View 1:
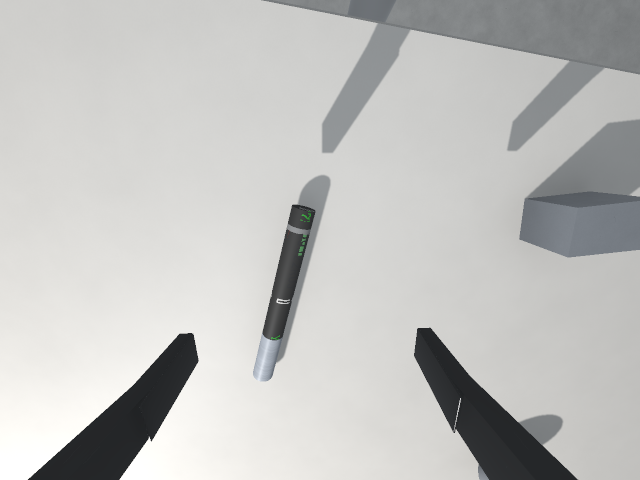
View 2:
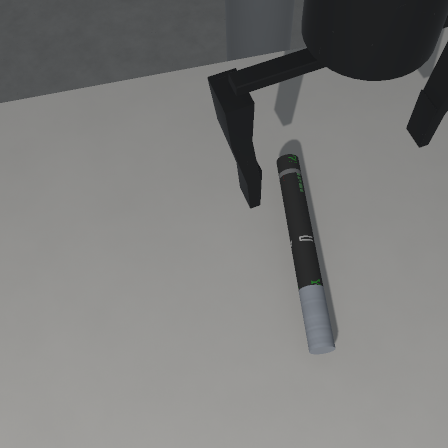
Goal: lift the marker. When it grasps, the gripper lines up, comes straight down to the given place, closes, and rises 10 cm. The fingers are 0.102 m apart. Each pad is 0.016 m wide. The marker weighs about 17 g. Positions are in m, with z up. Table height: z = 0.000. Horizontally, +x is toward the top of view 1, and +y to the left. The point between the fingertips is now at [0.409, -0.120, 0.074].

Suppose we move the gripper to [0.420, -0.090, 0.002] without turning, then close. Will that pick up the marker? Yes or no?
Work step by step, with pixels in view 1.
Open fingertips: [196, 265] and [337, 262]
Their height above the table: 0.002 m
Way in: clear.
The fingers overlap it by 0.014 m from their tips.
Width at the pads: 0.016 m
Once gripped, the pads press on it head-on.
Weight: about 17 g
Center of mass: [281, 299], 0.027 m horizontally from the middle of where it's gripped
The pads can hold that.
Answer: Yes
